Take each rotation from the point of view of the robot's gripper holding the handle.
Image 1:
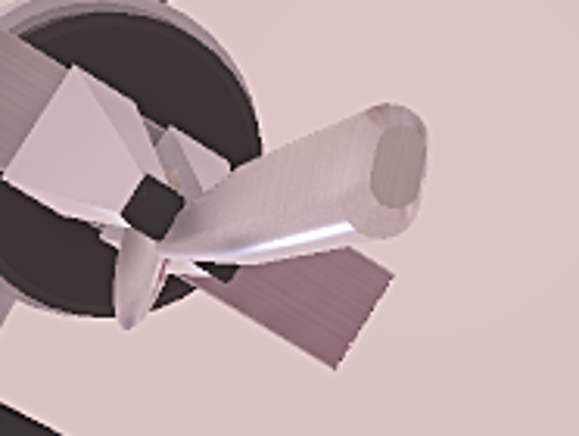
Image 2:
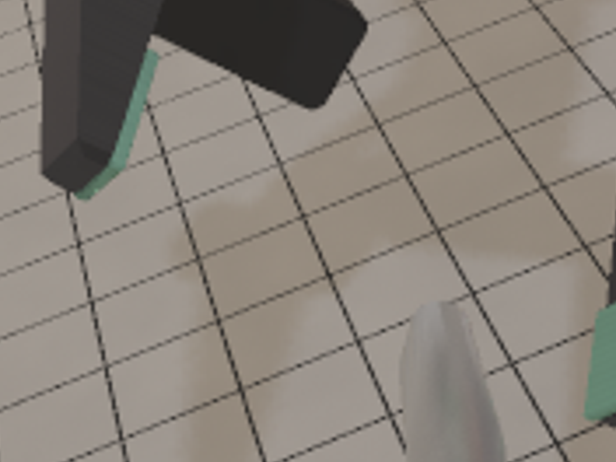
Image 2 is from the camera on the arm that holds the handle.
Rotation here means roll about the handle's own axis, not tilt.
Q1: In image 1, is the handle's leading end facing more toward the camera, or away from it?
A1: toward
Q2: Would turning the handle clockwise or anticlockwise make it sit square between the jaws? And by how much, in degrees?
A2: 18° anticlockwise
